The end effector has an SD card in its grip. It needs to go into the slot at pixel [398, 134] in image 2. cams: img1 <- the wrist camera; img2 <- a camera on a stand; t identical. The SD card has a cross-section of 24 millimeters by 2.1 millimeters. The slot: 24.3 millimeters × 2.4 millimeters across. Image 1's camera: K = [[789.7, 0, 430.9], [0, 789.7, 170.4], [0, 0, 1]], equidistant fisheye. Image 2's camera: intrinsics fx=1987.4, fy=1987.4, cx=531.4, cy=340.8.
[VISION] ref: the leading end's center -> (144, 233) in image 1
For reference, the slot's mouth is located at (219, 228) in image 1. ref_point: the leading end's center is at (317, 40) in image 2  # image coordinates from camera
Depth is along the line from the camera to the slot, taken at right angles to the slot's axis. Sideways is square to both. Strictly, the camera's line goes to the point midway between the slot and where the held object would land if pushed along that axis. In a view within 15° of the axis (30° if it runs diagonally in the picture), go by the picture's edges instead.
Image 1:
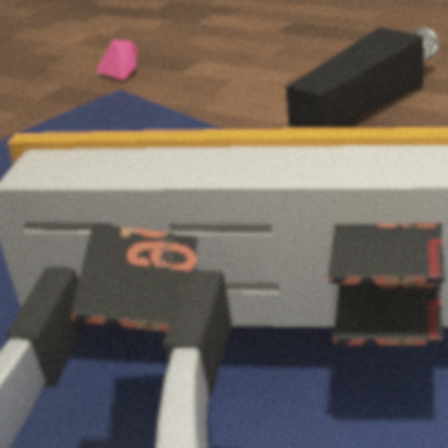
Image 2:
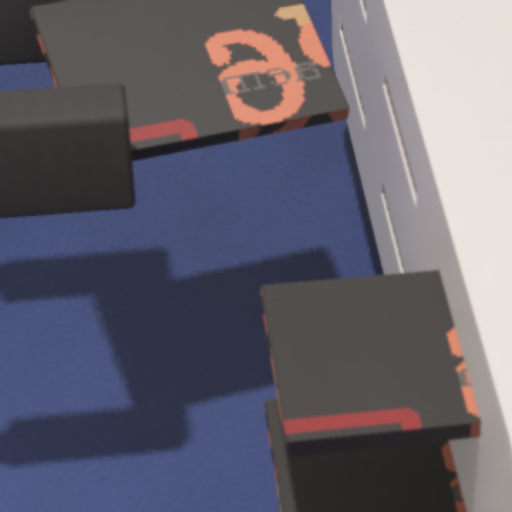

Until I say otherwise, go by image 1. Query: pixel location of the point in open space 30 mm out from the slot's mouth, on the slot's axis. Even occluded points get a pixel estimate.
(190, 311)
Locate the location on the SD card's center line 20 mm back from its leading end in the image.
(137, 286)
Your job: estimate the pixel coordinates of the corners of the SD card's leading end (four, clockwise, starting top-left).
(92, 222), (197, 235), (196, 243), (91, 230)
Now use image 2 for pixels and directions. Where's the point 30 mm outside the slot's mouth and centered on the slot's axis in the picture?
(141, 152)
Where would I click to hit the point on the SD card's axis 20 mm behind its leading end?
(157, 69)
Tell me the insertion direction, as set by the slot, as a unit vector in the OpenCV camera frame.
[0.98, -0.09, 0.20]
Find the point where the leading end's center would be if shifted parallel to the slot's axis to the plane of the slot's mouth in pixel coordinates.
(379, 36)
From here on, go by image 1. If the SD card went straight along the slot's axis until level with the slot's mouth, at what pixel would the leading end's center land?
(153, 215)
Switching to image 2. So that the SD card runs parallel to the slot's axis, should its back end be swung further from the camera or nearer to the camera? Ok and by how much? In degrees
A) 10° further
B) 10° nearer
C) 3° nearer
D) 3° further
A
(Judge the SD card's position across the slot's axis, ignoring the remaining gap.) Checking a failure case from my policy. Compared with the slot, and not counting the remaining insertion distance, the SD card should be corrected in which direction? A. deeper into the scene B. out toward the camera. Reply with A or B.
B
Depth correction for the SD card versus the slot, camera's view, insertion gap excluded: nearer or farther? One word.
nearer
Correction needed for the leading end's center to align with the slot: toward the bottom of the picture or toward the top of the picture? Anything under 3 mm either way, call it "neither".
down
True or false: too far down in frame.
False
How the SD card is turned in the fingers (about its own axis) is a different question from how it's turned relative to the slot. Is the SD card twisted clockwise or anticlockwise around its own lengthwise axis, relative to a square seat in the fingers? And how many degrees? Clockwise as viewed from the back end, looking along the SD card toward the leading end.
15° clockwise
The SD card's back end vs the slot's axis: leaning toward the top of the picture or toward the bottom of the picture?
down
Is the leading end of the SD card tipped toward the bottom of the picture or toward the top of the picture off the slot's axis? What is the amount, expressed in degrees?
7° up
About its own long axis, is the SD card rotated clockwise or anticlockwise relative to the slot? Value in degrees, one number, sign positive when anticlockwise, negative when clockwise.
-15
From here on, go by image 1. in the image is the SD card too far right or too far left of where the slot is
too far left
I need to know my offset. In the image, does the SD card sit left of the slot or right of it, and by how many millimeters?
Left of it, 15.4 mm
